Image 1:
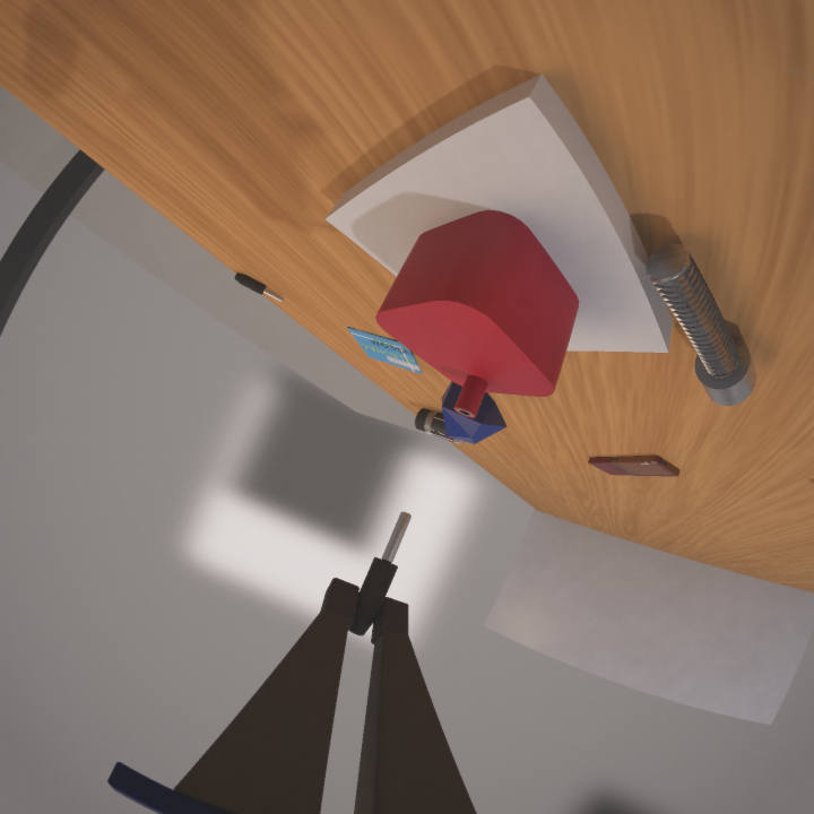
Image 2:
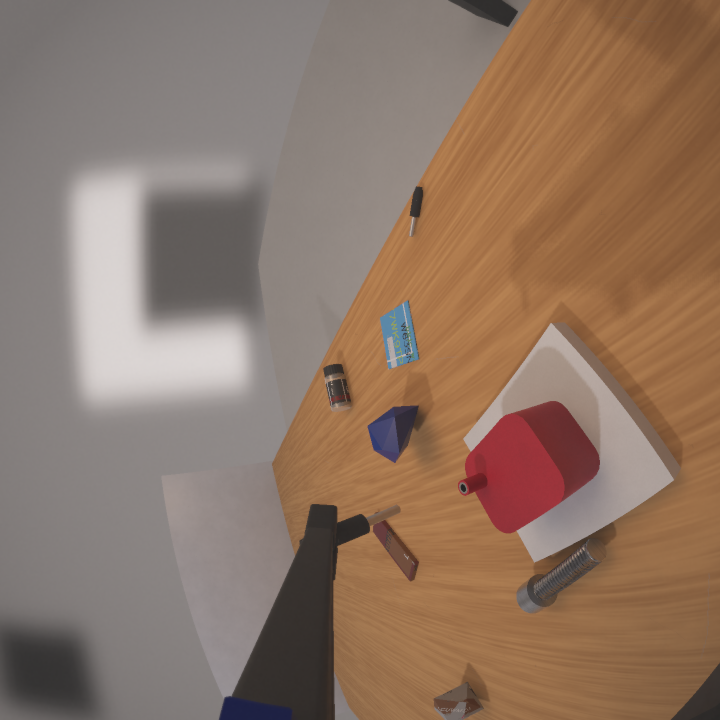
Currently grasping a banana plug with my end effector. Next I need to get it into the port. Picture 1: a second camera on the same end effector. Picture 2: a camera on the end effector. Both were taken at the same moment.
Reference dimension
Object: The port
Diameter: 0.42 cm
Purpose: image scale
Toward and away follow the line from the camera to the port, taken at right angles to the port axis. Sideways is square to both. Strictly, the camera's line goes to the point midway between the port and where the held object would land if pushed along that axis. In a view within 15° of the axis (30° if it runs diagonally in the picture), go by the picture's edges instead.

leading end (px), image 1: [406, 513]
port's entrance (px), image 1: [464, 412]
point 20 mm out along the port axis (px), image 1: [443, 463]
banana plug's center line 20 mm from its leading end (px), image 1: [384, 567]
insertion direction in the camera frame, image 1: [0.40, -0.90, 0.20]
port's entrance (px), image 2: [463, 488]
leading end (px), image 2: [398, 508]
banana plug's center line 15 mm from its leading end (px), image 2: [369, 521]
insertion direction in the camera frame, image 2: [0.89, -0.09, 0.44]
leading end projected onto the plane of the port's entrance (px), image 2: [470, 482]
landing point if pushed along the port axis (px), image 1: [453, 404]
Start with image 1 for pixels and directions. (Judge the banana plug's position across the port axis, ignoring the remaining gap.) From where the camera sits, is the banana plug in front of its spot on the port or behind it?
in front
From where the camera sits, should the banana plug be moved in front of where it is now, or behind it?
behind
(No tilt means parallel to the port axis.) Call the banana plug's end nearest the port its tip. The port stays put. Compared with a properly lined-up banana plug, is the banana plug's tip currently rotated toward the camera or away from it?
The tip is rotated 8° away from the camera.
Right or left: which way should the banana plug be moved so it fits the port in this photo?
right
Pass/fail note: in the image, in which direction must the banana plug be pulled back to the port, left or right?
Right
